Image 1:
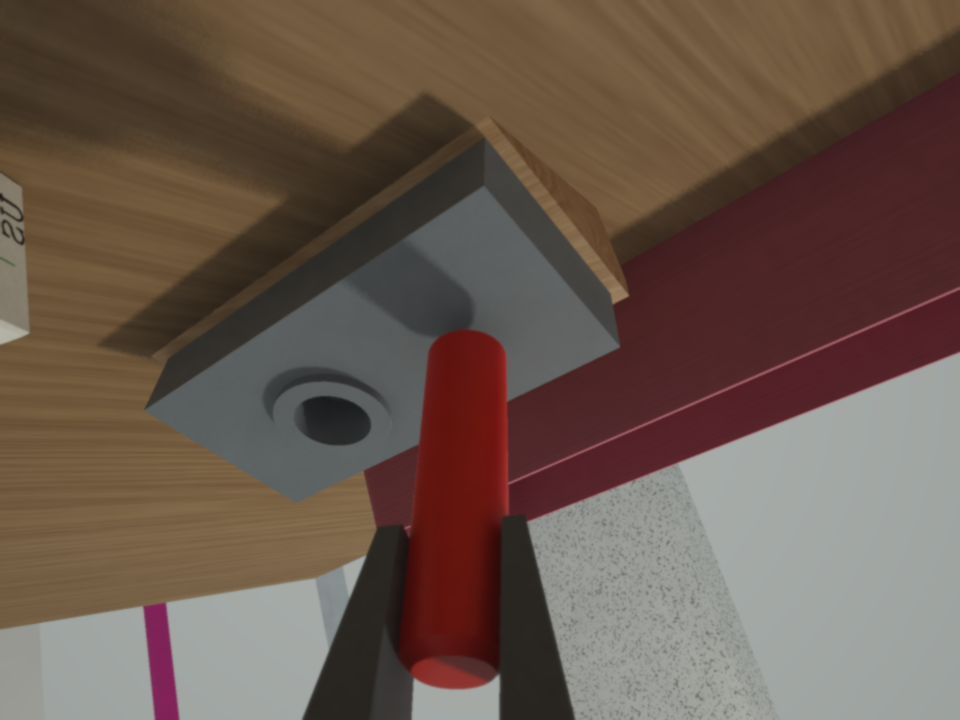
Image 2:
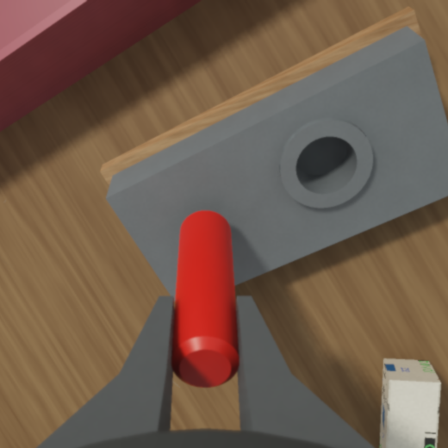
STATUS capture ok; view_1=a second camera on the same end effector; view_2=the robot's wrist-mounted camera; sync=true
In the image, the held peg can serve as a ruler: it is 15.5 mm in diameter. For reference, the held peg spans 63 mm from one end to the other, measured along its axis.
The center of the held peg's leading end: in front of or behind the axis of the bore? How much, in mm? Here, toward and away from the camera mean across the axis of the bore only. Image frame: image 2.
Behind, 11.5 mm

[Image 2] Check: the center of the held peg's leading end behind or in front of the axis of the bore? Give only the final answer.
Behind

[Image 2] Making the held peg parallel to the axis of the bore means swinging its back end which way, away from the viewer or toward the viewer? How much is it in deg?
0 degrees

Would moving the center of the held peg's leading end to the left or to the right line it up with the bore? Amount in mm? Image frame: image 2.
Right, 38.6 mm

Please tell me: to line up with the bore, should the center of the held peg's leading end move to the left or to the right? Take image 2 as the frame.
Right

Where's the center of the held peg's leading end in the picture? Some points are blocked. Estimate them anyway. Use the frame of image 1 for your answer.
(467, 351)

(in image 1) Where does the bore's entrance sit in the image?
(332, 421)

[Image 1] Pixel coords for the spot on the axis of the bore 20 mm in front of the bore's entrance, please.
(316, 495)

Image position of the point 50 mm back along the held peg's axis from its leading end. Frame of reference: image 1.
(457, 584)

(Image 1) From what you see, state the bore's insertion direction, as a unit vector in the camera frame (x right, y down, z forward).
[0.02, -0.71, 0.70]

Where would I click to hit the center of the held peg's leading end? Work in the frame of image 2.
(205, 230)

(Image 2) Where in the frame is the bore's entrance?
(326, 166)

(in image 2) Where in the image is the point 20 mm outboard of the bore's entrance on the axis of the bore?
(338, 196)

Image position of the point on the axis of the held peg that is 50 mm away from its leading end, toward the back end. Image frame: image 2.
(205, 332)

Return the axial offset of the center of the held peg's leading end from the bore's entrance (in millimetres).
2.6 mm

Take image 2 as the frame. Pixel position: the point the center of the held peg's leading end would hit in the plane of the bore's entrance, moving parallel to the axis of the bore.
(205, 226)

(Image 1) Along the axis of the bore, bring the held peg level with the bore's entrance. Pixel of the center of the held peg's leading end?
(467, 342)

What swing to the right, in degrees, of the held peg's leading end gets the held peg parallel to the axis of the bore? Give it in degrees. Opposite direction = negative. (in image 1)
0

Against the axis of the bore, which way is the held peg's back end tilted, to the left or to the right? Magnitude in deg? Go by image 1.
0 degrees

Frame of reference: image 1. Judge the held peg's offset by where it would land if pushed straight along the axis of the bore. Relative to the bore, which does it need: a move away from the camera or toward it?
away
